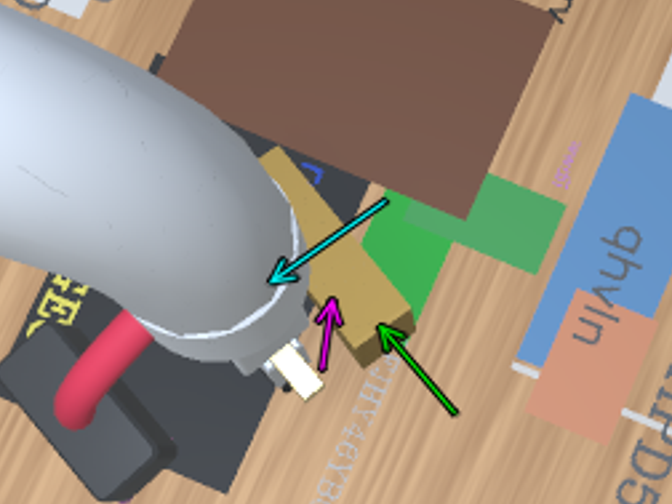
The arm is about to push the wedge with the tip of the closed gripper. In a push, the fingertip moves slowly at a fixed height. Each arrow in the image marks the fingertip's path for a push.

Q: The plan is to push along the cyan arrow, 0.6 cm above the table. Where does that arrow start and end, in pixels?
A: From [384, 201] to [271, 281]

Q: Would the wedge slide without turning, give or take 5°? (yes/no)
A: no
